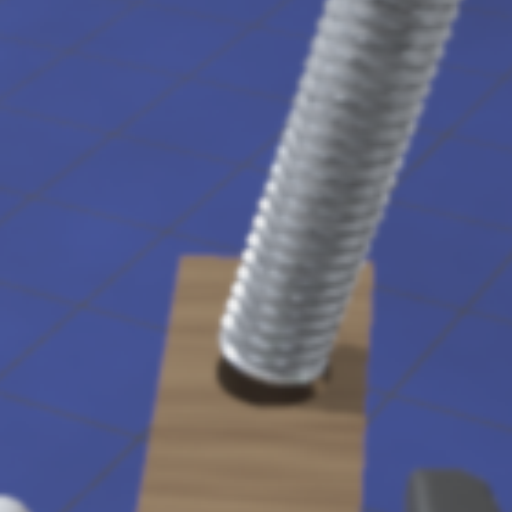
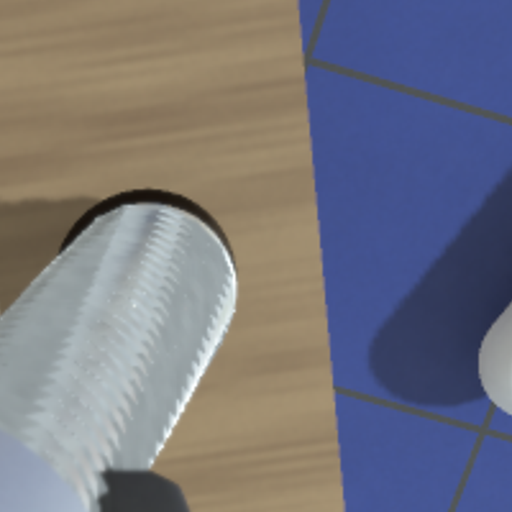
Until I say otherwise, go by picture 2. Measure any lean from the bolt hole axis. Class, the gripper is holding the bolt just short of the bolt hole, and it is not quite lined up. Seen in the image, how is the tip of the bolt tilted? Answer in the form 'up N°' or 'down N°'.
up 5°

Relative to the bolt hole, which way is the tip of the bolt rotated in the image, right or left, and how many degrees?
Right, 15 degrees
